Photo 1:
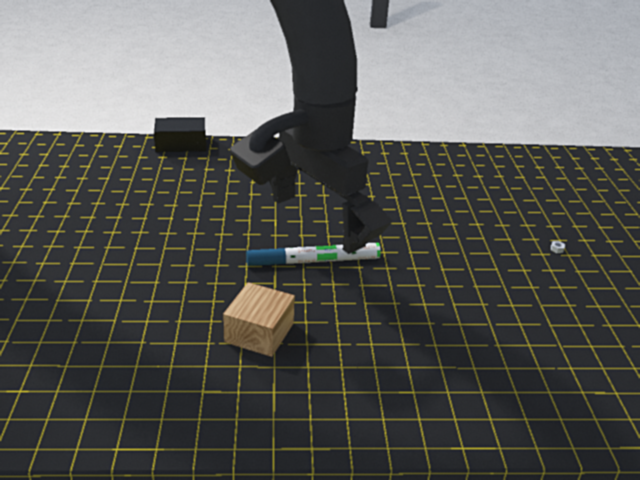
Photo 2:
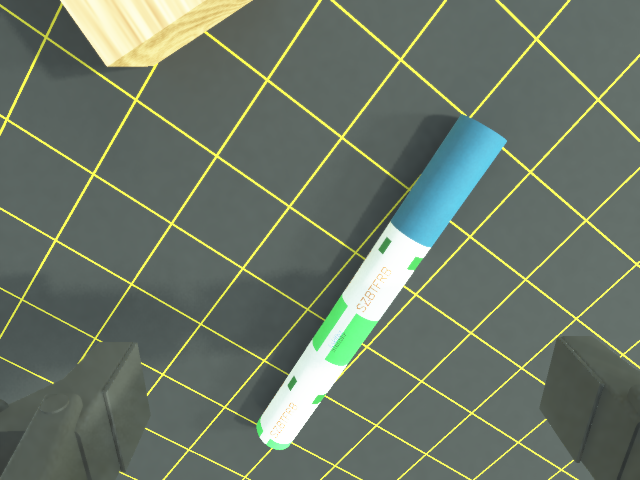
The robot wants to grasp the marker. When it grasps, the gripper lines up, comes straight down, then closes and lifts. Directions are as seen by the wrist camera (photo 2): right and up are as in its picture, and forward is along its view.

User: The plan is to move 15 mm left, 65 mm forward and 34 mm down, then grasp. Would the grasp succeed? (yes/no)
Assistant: yes

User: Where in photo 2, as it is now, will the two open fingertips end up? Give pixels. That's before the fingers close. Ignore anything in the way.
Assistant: [172, 412] and [424, 407]

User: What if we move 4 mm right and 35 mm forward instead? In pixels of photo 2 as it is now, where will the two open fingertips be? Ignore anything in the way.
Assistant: [201, 345] and [505, 341]

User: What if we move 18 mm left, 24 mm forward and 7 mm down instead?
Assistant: [117, 378] and [449, 373]

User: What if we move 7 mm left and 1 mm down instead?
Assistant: [116, 384] and [520, 377]
